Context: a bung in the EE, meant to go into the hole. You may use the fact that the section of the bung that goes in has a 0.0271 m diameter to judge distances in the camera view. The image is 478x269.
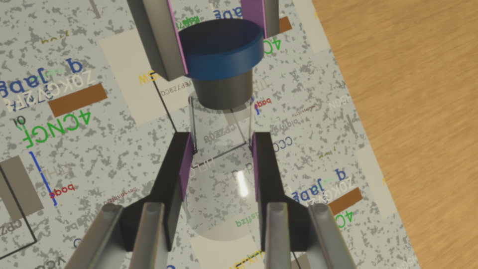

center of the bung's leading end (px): (225, 94)
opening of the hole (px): (221, 97)
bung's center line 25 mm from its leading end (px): (216, 41)
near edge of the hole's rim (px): (221, 112)
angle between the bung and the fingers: 0 degrees
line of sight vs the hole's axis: 63 degrees
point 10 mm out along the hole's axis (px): (220, 77)
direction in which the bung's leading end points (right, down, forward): [0.12, 0.78, 0.62]
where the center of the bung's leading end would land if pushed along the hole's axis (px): (225, 100)
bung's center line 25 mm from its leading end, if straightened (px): (224, 39)

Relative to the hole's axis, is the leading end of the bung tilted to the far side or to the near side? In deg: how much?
far side, 5 degrees

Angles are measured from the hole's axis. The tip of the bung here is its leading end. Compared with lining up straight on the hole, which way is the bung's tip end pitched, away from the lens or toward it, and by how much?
Away from the lens, 5°

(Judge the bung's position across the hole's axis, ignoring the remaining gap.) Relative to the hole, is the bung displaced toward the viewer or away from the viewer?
Toward the viewer

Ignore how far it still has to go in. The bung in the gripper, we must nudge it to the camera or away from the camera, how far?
Away from the camera, 2.5 mm.

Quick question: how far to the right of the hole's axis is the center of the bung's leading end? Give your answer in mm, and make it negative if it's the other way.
1.9

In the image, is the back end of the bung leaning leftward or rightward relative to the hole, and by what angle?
Leftward, 7°

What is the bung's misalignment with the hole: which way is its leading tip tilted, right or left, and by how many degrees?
Right, 7 degrees
